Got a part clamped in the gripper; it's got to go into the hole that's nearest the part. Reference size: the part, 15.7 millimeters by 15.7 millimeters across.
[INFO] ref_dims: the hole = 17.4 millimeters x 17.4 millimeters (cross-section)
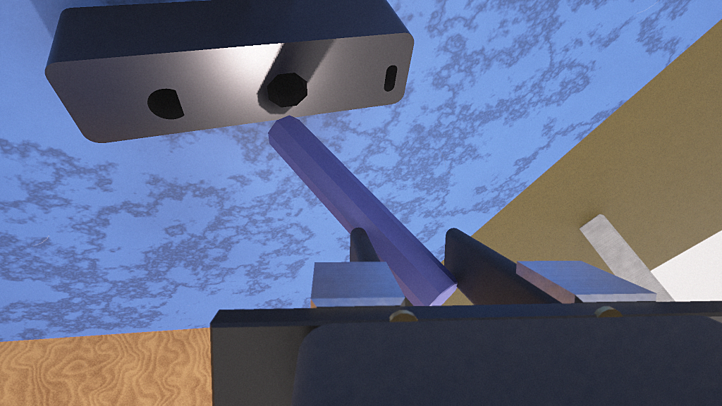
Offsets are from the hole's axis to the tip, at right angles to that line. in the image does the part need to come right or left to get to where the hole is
right

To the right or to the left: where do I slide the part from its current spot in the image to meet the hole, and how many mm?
To the right, 6.8 mm

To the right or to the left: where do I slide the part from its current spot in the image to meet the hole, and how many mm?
To the right, 6.8 mm

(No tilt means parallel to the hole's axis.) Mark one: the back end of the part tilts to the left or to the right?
right

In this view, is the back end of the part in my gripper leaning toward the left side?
No

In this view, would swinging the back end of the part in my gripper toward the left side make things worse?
No

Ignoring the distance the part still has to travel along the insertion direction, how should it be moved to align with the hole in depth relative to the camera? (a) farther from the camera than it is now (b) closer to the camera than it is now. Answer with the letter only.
b

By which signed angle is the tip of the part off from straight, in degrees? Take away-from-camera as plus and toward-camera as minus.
-4°

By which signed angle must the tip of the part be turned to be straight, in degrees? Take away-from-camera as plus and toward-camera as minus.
+4°
